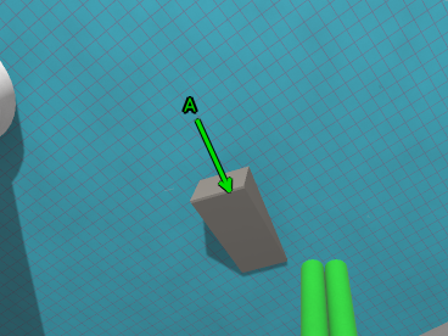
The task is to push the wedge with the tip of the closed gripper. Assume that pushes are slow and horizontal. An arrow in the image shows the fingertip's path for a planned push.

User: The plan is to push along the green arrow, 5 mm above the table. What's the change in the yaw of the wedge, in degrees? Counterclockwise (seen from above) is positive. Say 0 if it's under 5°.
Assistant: 0
